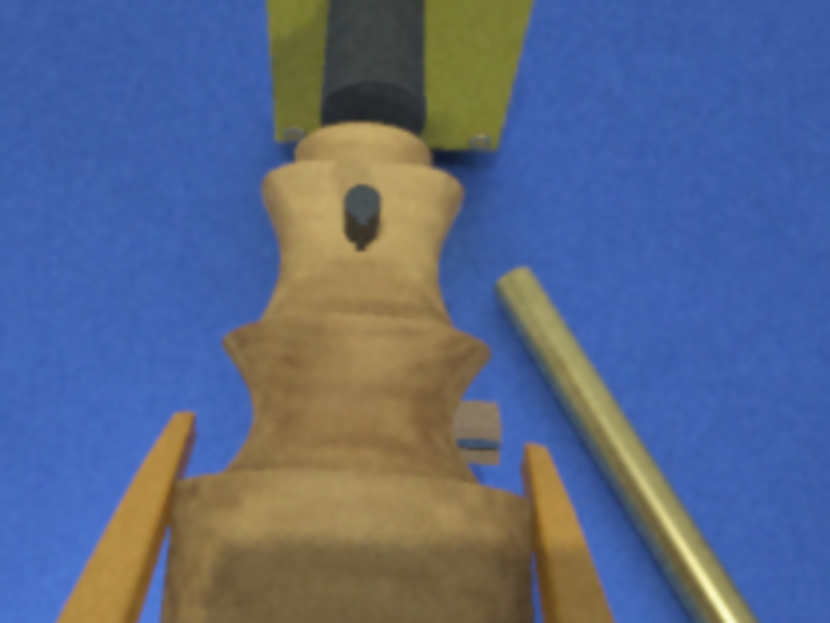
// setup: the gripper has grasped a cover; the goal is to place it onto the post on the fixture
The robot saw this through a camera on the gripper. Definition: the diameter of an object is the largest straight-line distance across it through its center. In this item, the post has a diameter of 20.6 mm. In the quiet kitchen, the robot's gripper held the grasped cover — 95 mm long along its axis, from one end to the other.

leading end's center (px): (362, 156)
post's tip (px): (372, 118)
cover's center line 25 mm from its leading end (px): (358, 285)
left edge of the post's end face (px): (319, 117)
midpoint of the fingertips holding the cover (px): (357, 440)
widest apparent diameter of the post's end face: 106 px
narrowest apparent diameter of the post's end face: 72 px
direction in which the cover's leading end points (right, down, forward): [0.05, -0.92, 0.40]
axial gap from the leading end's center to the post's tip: 11.7 mm
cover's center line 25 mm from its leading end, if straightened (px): (358, 271)
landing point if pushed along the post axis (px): (364, 109)
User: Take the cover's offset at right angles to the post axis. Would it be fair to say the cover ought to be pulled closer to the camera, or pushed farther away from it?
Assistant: pushed
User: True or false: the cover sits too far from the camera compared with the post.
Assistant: False
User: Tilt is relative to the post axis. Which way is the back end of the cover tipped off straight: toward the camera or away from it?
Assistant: The back end is tipped away from the camera.
